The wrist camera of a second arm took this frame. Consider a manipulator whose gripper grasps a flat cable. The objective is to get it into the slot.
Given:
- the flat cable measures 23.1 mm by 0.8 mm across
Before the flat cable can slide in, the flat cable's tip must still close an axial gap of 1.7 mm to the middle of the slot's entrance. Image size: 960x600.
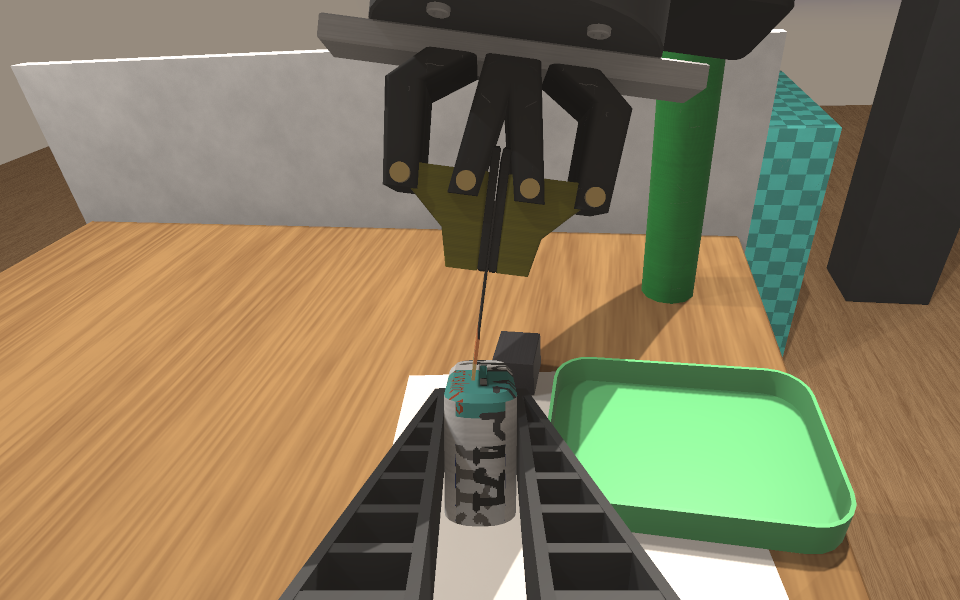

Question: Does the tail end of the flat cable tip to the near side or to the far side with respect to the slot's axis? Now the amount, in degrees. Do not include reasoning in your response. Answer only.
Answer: 0°
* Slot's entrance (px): [483, 374]
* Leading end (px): [473, 369]
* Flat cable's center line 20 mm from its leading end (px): [483, 293]
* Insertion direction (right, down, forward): [0.00, 1.00, 0.10]
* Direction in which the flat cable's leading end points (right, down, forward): [-0.12, 0.99, 0.10]
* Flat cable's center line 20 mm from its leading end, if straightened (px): [473, 292]
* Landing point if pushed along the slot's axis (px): [473, 375]
